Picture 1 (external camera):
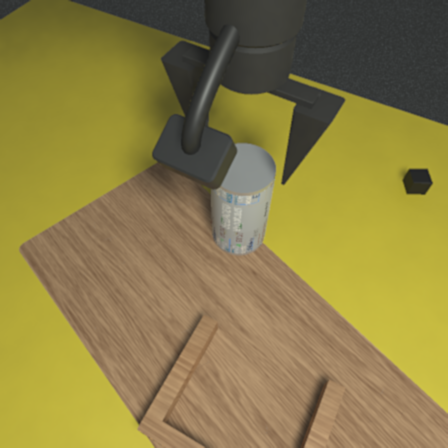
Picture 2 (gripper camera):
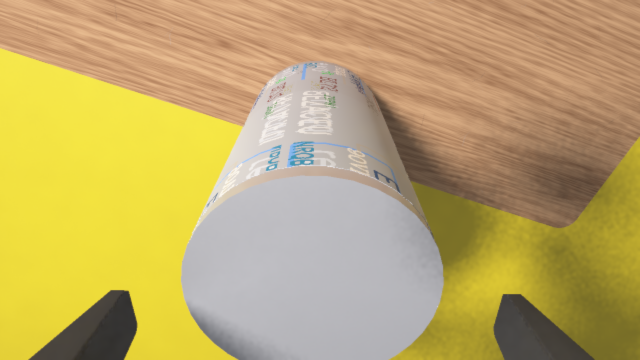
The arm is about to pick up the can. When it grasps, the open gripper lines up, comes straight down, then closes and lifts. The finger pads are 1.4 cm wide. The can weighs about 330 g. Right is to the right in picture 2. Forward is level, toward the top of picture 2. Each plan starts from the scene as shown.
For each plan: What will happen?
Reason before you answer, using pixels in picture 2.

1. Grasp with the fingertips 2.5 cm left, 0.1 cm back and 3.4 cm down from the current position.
Open fingertips: [98, 230] and [378, 233]
Their height above the table: 9.3 cm
Way in: a finger hits the can at [390, 314].
Answer: A finger hits the can on the way in.

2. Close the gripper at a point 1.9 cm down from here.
Open fingertips: [160, 258] and [472, 262]
Their height above the table: 10.8 cm
Way in: clear.
The fingers overlap it by 1.4 cm from their tips.
Width at the pads: 6.5 cm
Once gripped, the pads press on it head-on.
Weight: about 330 g
Center of mass: [315, 180], 0.1 cm horizontally from the middle of where it's gripped
The pads can hold that.
Answer: It's held firmly, and lifts cleanly.

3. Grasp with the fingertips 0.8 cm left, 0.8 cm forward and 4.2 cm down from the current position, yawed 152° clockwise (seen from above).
Open fingertips: [180, 246] and [420, 137]
Their height above the table: 8.5 cm
Way in: clear.
The fingers overlap it by 3.7 cm from their tips.
Width at the pads: 6.5 cm
Once gripped, the pads press on it head-on.
Weight: about 330 g
Center of mass: [315, 180], 0.9 cm horizontally from the middle of where it's gripped
The pads can hold that.
Answer: It's held firmly, and lifts cleanly.
